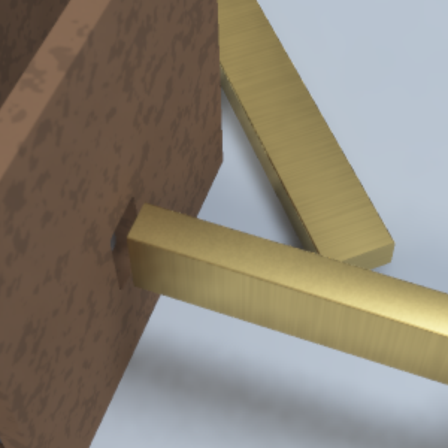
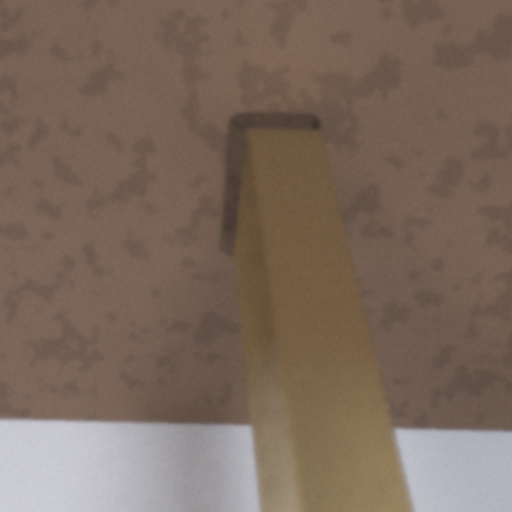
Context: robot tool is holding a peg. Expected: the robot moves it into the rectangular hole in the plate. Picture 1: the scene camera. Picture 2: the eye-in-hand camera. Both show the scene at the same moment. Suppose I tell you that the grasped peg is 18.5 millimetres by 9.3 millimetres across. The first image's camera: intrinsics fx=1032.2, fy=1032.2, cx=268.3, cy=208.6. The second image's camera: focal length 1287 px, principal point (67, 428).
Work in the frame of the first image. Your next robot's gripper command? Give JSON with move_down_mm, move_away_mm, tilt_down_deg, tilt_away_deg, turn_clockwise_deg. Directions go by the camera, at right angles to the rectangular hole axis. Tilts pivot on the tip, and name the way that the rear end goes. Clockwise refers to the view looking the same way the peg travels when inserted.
{"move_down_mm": 0.8, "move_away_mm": -0.2, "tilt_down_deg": 0, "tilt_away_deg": -1, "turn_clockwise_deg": -1}
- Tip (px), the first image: (139, 245)
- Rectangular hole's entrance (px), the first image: (127, 245)
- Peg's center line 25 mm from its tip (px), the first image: (254, 280)
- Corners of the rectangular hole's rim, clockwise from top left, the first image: (133, 195), (142, 250), (121, 292), (110, 240)
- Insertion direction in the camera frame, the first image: [-0.94, -0.28, 0.17]
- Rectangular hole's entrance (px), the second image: (268, 189)
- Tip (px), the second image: (276, 196)
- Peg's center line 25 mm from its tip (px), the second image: (293, 299)
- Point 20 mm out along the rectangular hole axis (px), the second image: (280, 266)
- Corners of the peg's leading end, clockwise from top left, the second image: (246, 128), (322, 130), (304, 261), (233, 258)
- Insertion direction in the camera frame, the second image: [0.06, -0.60, 0.80]
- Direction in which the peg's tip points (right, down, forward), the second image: [0.05, -0.61, 0.79]
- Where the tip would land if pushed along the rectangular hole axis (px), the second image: (275, 188)
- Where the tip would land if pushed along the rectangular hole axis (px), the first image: (128, 241)
